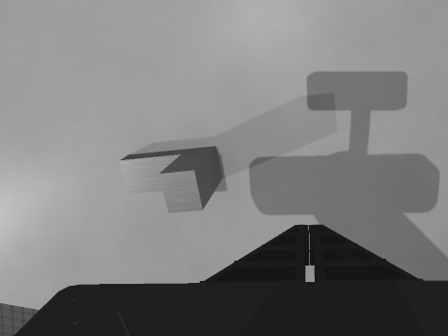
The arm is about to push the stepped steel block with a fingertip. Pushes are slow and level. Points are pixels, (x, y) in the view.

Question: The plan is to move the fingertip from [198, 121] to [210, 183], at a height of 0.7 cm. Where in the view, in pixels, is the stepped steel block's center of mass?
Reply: [180, 174]

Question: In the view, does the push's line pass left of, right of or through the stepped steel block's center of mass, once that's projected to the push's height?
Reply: Right of it

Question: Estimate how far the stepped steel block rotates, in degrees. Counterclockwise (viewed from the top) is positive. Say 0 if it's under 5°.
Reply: -39
